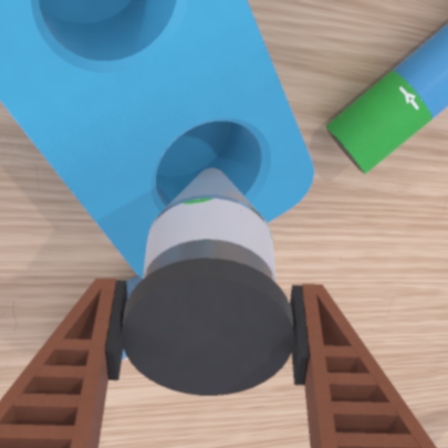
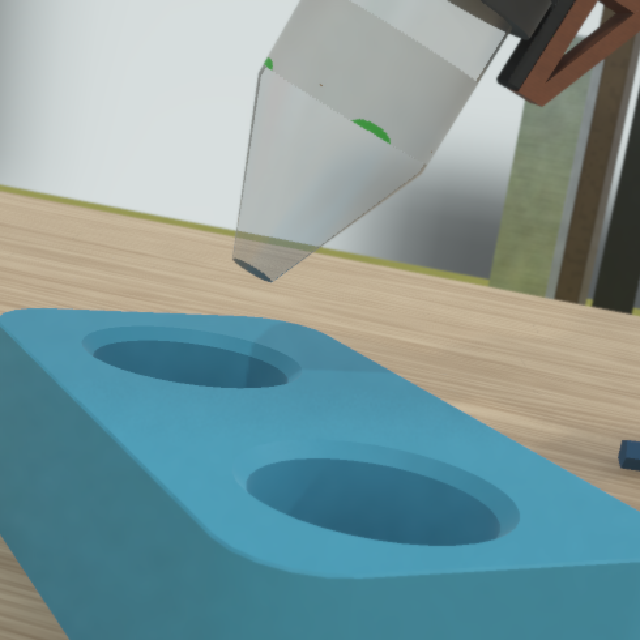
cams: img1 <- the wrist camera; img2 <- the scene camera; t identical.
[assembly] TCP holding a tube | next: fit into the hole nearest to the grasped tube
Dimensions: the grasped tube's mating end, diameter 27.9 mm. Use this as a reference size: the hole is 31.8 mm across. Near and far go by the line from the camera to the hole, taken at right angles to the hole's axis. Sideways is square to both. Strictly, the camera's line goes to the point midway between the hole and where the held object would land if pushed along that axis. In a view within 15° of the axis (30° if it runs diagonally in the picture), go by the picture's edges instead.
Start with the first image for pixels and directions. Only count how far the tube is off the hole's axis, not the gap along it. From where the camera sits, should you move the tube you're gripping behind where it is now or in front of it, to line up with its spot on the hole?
Behind
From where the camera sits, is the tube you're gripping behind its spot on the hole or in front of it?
In front
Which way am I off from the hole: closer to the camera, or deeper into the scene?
Closer to the camera.
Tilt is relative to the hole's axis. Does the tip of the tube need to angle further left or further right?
Further left
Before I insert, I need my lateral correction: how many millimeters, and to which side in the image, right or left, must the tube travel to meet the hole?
0.8 mm, right
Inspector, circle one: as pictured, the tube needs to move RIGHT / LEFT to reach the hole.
Right
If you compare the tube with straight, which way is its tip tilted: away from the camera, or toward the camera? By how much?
Away from the camera, 11.3 degrees
